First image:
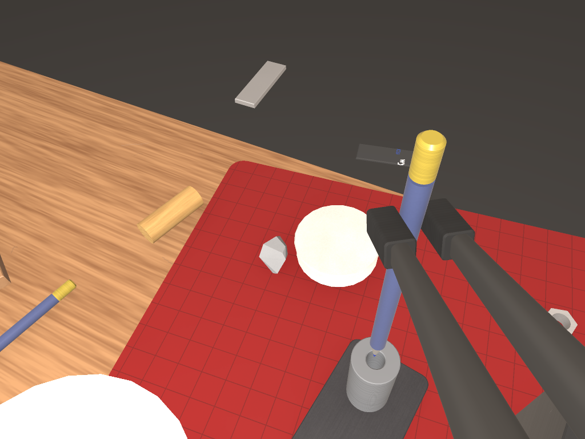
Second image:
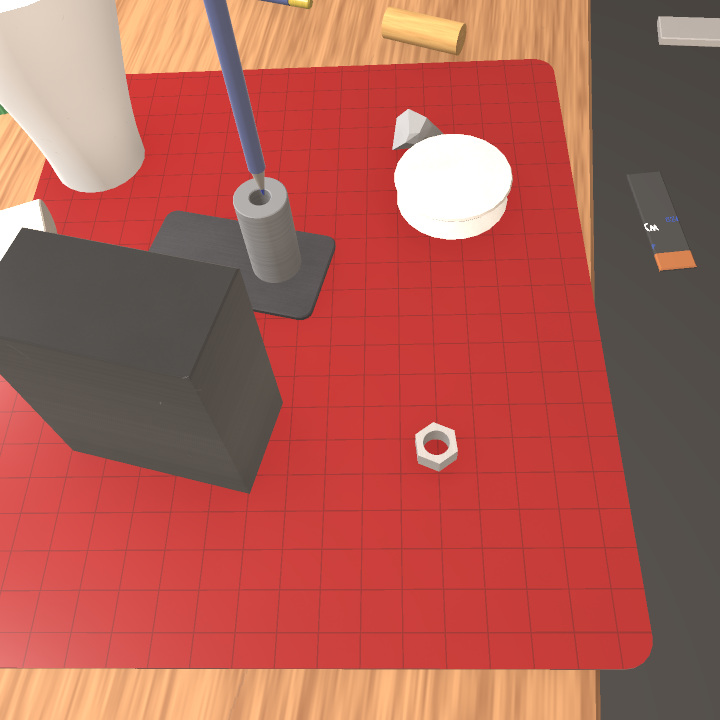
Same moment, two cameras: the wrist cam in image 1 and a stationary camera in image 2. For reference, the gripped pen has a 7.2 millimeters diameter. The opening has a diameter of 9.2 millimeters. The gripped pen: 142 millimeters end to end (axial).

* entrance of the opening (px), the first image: (375, 359)
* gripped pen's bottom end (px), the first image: (374, 355)
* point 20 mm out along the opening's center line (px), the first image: (380, 342)
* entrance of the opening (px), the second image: (260, 196)
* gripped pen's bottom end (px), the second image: (263, 194)
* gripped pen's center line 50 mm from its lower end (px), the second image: (240, 101)
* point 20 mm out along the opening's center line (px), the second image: (251, 162)
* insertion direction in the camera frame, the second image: [0.05, 0.51, 0.86]
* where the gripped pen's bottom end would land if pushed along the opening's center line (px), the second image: (263, 194)
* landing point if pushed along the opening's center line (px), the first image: (374, 355)
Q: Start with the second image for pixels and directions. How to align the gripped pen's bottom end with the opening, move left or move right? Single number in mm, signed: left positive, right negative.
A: 2
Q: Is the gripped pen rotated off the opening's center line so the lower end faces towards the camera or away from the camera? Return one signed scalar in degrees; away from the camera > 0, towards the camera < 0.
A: 0
